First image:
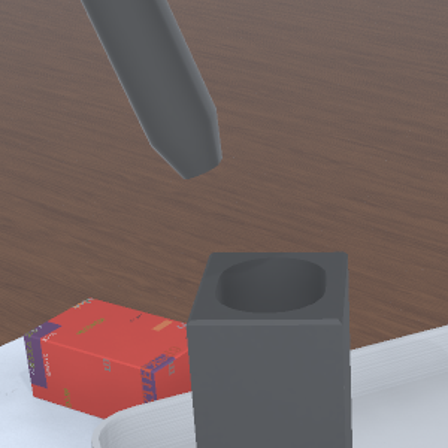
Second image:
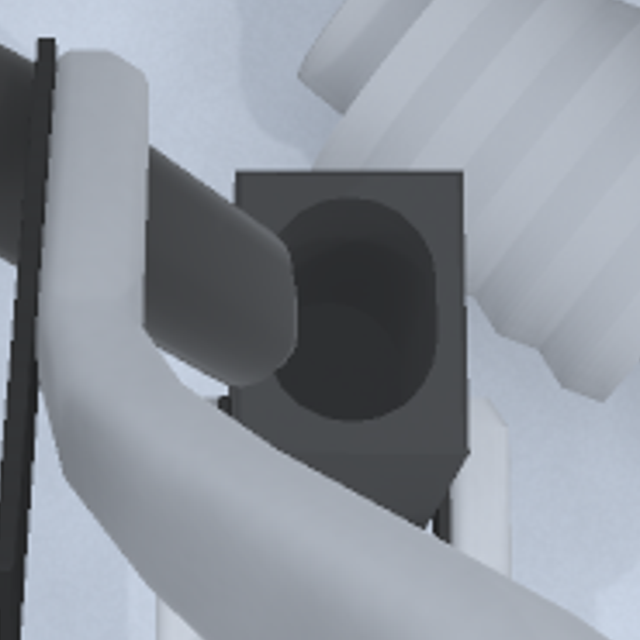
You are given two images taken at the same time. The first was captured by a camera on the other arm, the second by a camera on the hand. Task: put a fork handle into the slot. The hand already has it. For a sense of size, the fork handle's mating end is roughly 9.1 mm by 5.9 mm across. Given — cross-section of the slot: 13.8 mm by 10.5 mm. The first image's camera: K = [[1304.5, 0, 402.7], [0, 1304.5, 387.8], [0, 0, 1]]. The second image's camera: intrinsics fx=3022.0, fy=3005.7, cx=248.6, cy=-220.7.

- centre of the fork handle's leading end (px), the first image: [203, 167]
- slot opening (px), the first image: [271, 283]
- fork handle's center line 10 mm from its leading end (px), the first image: [153, 62]
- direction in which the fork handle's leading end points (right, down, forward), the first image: [0.37, 0.85, 0.38]
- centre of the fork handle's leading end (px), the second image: [268, 321]
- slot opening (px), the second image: [350, 308]
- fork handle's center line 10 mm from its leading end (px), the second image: [203, 279]
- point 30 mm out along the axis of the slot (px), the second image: [376, 200]
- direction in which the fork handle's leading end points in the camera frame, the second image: [0.35, 0.38, 0.86]
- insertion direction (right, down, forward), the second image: [-0.01, 0.35, 0.94]
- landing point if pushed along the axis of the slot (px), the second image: [263, 358]
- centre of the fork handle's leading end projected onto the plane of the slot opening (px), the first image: [212, 297]
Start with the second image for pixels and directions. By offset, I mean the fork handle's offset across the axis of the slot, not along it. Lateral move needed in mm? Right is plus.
5.3 mm
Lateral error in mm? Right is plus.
-5.3 mm
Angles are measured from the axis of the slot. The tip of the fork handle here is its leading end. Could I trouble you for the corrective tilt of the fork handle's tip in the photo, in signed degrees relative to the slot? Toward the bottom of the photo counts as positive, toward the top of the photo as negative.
-3°
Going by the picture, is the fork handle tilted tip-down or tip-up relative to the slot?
tip-down
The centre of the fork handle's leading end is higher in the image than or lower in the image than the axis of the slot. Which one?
lower
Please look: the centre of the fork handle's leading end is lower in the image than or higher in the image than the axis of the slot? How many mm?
3.1 mm lower
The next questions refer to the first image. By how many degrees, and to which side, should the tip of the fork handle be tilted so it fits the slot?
21° to the left
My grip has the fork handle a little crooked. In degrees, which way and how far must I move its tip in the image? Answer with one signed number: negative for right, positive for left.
21°
